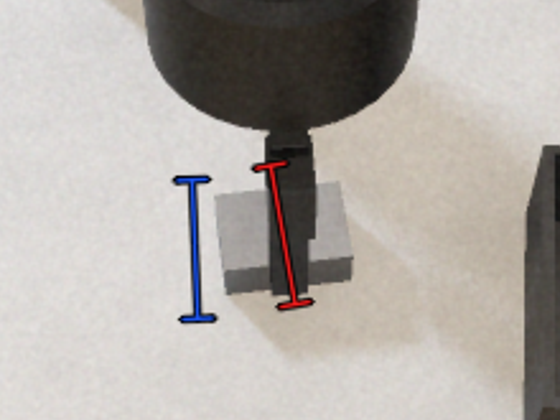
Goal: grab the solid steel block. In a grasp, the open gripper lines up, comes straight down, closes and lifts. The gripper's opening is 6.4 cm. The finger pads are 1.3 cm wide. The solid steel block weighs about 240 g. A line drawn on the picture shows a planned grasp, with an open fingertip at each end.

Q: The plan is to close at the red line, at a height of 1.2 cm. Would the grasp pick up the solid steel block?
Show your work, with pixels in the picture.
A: Open fingertips: [270, 165] and [295, 304]
Way in: clear.
The fingers overlap it by 0.6 cm from their tips.
Width at the pads: 3.4 cm
Once gripped, the pads press on it head-on.
Weight: about 240 g
Center of mass: [282, 237], 0.0 cm horizontally from the middle of where it's gripped
The pads can hold that.
Answer: Yes
